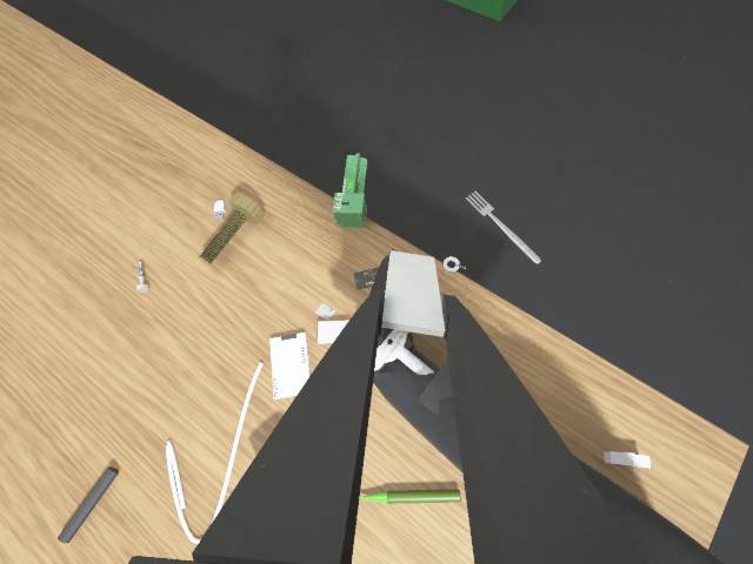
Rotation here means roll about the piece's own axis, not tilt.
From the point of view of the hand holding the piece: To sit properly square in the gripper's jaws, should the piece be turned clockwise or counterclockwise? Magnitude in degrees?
Counterclockwise, 7°
